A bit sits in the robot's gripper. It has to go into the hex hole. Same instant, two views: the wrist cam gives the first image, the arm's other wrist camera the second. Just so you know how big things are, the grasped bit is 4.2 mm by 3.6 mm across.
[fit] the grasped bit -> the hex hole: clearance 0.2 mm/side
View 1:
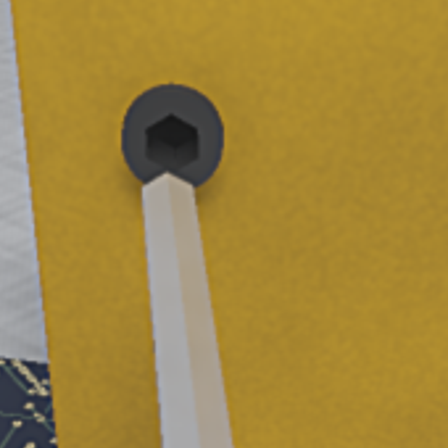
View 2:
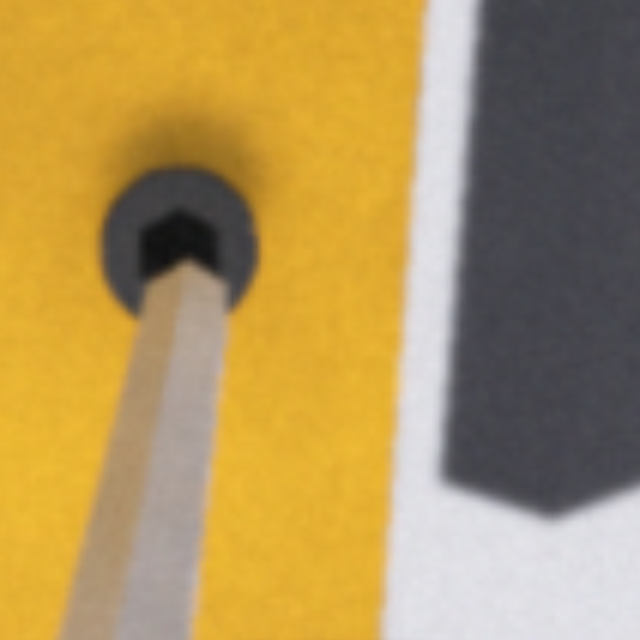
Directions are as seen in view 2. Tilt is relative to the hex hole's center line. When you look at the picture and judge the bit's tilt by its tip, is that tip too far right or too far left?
The tip is too far right.

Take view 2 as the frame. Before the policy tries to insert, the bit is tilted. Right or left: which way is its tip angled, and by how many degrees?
Right, 5 degrees
